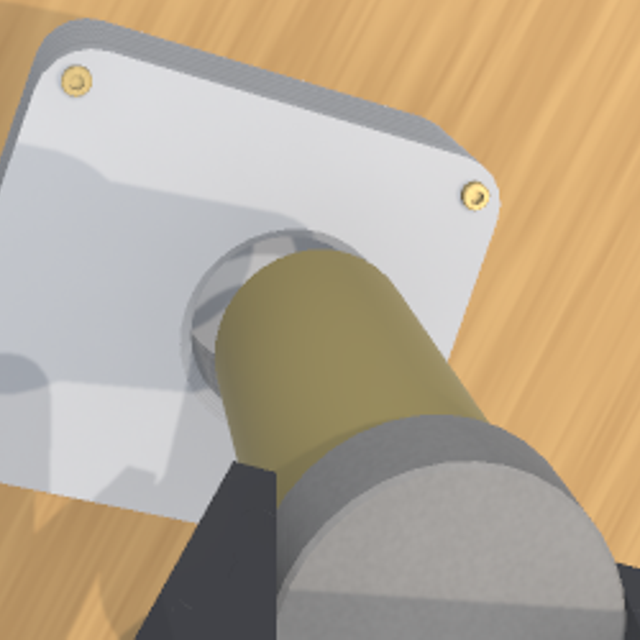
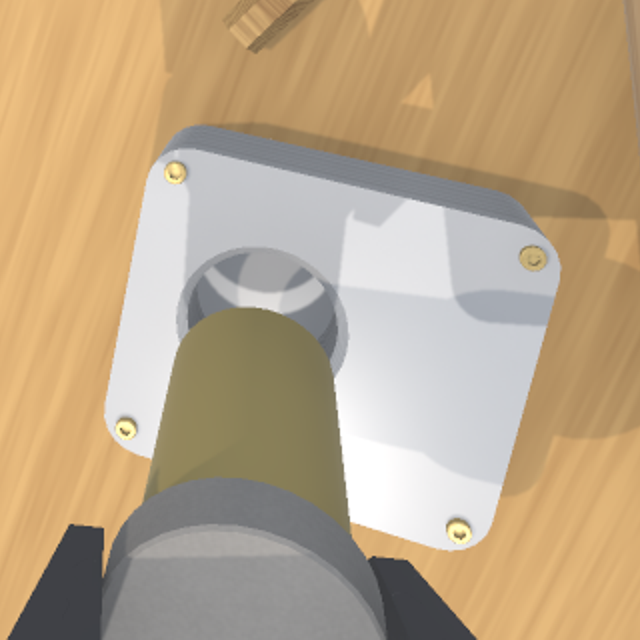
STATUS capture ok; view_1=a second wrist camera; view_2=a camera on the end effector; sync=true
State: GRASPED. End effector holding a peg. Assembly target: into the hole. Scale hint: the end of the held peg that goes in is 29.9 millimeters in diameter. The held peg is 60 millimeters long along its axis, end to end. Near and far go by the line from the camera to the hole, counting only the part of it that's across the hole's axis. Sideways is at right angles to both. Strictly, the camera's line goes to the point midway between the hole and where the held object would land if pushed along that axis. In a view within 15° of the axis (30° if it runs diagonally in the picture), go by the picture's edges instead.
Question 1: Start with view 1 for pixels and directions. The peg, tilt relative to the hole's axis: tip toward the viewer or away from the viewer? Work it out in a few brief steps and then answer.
Tip at (314,349)
50 mm back along its center line: (418,579)
If it were straight, that would be at (432,600)
The difference has a component of 24.5 px toward the viewer
At about 8.67 px/mm, that's 24.5 / 8.67 = 2.8 mm
Its tail end leans asin(2.8 / 50) = 3° that way, so its tip points away from the viewer
Final answer: Away
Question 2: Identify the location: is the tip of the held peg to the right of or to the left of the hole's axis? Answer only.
Right
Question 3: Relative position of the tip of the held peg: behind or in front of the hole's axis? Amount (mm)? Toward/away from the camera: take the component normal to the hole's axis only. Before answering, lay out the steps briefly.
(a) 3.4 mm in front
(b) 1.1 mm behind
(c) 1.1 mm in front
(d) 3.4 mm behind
View 1: tip at (314,349), hole at (286,333)
View 2: tip at (252,381), hole at (260,328)
Let g be the gap along the axis, d the offset away from view 1's camera, and s the offset to the right in view 1
s ≈ 2.9 mm
In view 1 it looks 3.7 mm out along the axis: 0.51 g + 0.86 d - 0.01 s = 3.7
In view 2 it looks 9.7 mm out along the axis: 0.44 g - 0.71 d + 0.55 s = 9.7
Solving: g = 13.0 mm, d = -3.4 mm
Final answer: a
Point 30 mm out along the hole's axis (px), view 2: (249,409)
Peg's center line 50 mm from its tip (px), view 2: (240,594)
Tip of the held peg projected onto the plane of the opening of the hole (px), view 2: (256,348)
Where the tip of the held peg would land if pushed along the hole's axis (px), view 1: (295,307)
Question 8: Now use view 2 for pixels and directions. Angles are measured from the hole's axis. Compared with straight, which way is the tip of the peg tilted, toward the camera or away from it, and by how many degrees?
Toward the camera, 2°
